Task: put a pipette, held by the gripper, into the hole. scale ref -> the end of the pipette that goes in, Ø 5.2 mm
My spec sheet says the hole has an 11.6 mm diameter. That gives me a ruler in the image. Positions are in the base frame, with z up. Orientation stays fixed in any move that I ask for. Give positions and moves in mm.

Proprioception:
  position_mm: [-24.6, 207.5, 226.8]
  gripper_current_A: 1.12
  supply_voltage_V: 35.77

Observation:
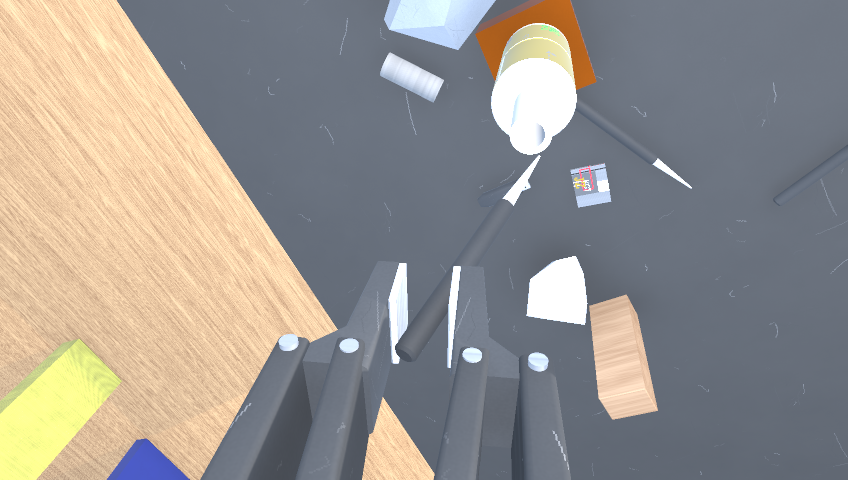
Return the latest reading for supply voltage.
35.77 V

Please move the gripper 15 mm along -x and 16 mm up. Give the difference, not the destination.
[-15.0, 0.0, 16.0]
